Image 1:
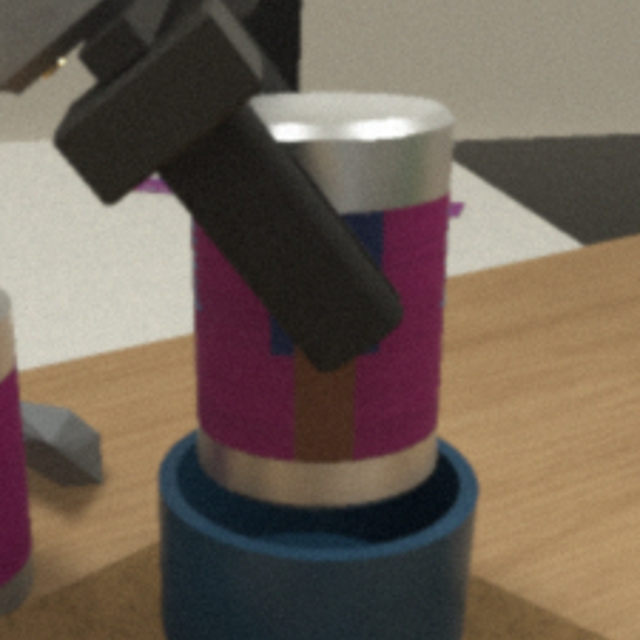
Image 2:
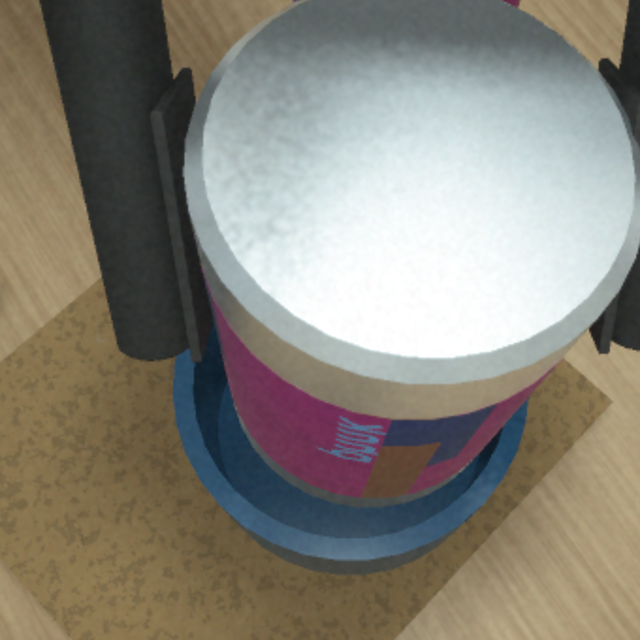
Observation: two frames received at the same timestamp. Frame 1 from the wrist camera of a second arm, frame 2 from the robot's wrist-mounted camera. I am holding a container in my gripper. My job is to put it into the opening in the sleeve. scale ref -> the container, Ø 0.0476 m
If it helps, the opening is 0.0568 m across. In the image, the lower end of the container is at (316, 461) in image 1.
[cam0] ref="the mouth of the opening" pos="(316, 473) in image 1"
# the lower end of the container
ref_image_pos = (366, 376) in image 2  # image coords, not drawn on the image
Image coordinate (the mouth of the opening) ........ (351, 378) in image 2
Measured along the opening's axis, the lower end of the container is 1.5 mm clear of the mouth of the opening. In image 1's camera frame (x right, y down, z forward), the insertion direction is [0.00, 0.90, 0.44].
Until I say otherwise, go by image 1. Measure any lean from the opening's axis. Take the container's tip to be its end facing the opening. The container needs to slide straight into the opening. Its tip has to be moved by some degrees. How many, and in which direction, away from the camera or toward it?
3.1 degrees, away from the camera.
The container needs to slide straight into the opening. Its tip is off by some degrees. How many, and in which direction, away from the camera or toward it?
3.1 degrees, toward the camera.
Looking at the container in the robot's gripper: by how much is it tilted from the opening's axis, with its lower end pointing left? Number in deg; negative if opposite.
-1.5
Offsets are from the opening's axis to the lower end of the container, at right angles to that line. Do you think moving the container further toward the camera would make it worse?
No
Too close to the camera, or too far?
Too far.
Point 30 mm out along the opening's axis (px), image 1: (322, 334)
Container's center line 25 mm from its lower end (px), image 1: (317, 343)
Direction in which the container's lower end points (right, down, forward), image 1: [0.02, 0.92, 0.38]
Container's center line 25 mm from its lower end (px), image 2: (379, 322)
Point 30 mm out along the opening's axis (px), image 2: (353, 317)
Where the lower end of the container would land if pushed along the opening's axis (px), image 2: (366, 378)
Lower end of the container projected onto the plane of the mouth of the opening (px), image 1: (316, 467)
